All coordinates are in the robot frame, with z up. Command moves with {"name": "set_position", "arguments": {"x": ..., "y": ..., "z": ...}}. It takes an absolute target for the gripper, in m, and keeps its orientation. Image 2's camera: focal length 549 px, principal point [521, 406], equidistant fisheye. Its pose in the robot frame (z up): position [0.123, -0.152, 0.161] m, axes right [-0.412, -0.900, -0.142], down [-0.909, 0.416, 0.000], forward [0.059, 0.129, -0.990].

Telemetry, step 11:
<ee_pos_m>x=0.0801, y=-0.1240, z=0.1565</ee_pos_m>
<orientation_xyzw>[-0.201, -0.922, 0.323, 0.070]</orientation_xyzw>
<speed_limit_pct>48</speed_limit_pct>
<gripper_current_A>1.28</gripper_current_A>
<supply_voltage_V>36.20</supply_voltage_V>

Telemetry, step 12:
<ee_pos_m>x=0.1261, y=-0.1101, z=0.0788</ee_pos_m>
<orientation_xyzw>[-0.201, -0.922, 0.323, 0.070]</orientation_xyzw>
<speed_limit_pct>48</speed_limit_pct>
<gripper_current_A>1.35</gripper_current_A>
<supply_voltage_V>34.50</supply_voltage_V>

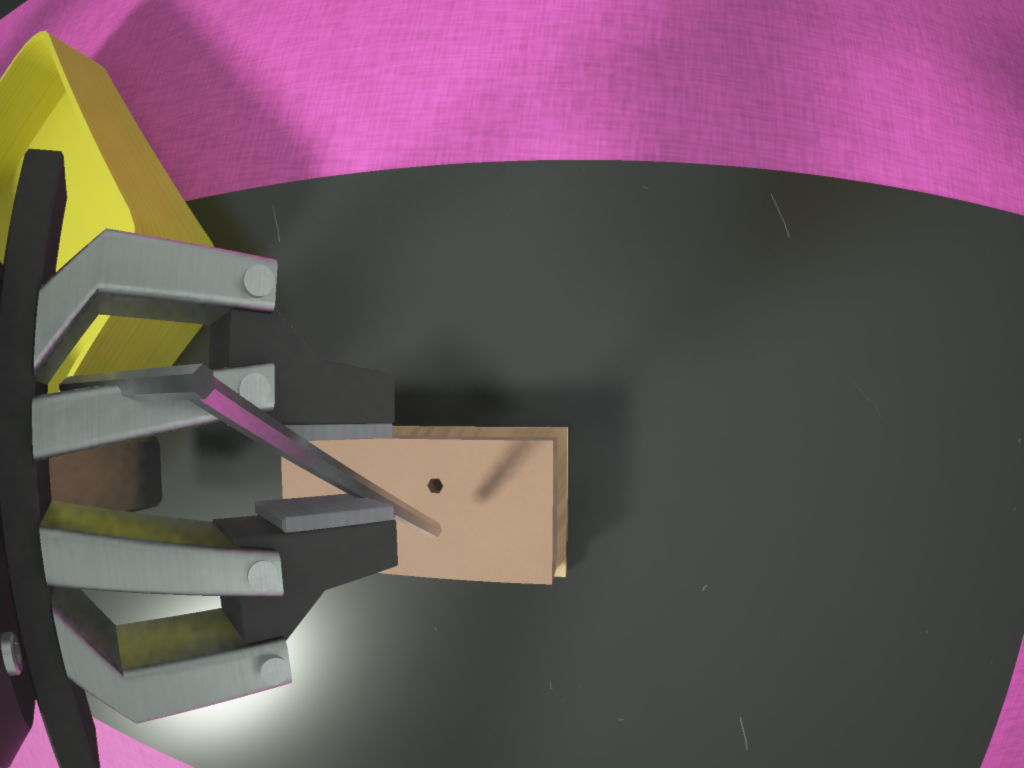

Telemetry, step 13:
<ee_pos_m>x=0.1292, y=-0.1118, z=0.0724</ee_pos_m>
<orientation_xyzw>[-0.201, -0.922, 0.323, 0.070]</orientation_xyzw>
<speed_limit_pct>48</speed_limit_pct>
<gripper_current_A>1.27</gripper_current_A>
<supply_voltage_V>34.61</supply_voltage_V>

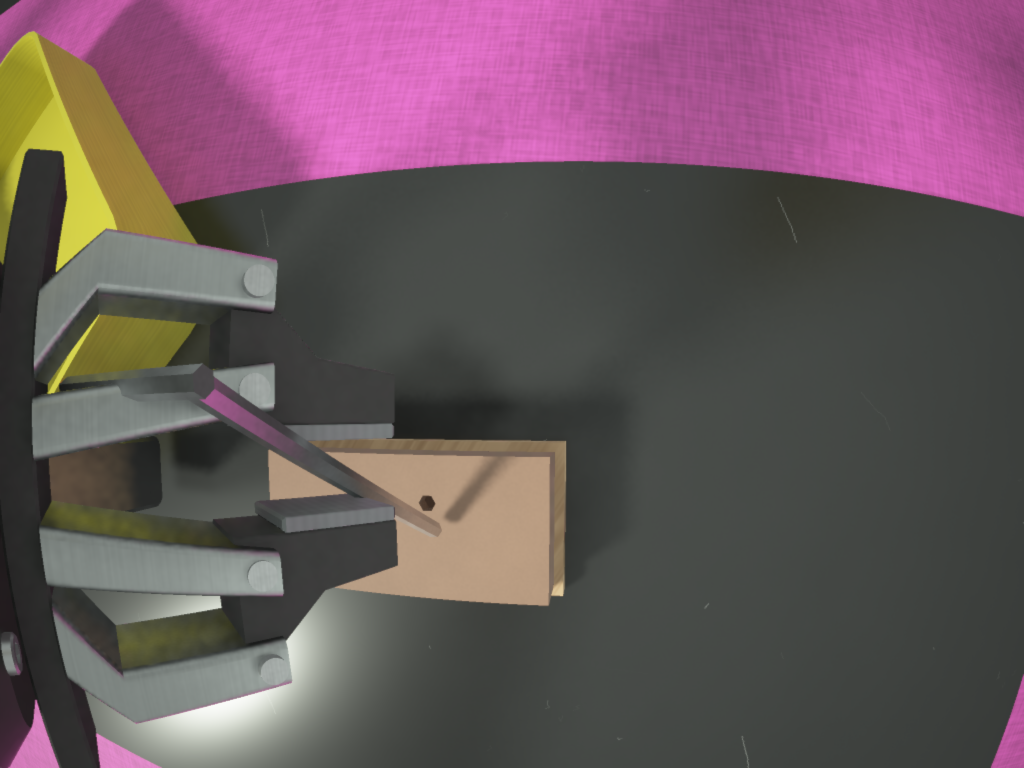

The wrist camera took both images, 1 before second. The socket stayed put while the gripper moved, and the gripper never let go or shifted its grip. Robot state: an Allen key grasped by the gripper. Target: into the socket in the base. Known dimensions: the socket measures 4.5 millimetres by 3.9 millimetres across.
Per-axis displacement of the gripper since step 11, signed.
x=0.0491, y=0.0122, z=-0.0841

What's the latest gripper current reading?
1.27 A
